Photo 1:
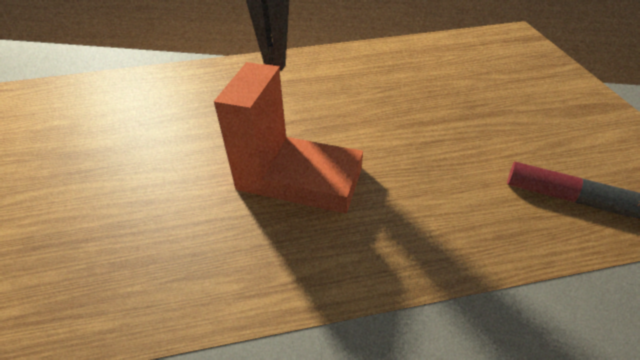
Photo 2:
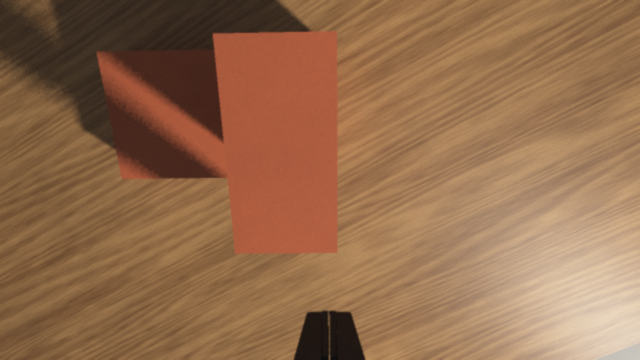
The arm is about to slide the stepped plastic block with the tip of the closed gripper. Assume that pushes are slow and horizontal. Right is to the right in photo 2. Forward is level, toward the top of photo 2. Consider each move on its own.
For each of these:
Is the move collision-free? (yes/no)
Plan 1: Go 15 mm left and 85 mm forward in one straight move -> no
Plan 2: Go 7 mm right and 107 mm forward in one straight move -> no
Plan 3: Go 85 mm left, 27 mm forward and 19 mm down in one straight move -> yes
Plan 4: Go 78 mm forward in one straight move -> no
